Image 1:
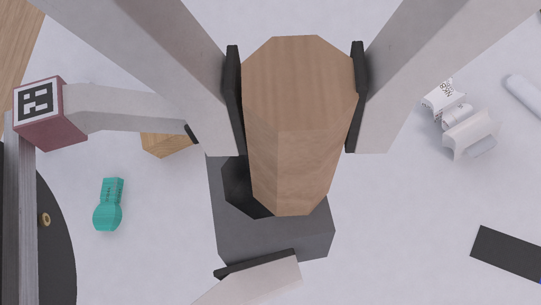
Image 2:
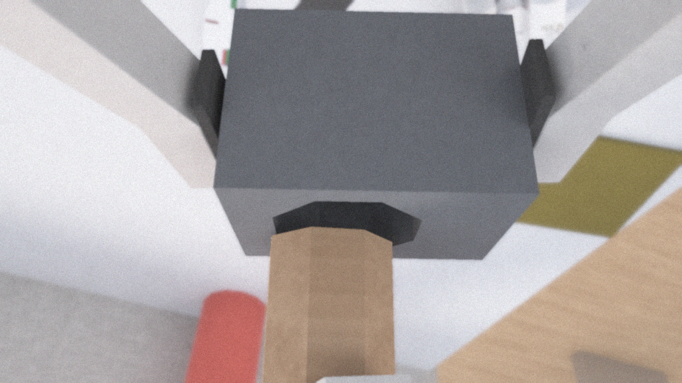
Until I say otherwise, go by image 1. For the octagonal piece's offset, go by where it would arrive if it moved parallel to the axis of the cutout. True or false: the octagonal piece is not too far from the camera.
True

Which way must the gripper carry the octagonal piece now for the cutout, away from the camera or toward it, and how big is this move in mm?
Away from the camera, 2.0 mm.

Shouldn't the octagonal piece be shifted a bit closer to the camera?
No

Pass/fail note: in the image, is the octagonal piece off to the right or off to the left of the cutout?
Off to the right

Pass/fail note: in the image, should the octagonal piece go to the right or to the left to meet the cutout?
To the left

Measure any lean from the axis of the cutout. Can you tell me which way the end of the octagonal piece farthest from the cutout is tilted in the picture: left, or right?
Right
